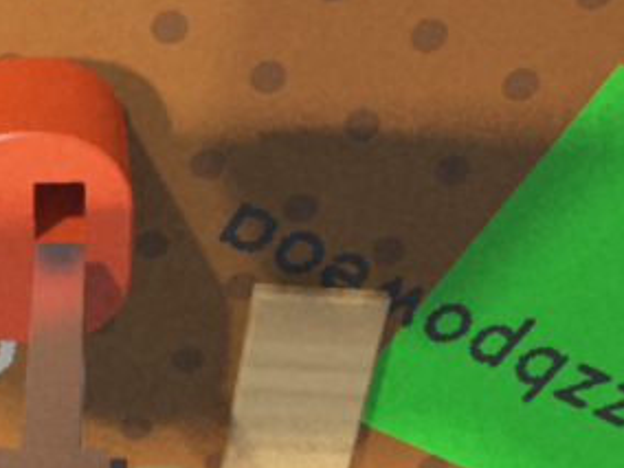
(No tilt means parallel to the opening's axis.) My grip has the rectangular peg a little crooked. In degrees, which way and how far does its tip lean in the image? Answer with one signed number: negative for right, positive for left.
-2.0°

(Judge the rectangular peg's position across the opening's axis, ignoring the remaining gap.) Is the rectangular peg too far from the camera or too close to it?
Too far from the camera, by 6.8 mm.

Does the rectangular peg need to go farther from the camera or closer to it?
Closer to the camera, by 6.8 mm.

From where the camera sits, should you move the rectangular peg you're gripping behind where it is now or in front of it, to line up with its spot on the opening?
In front
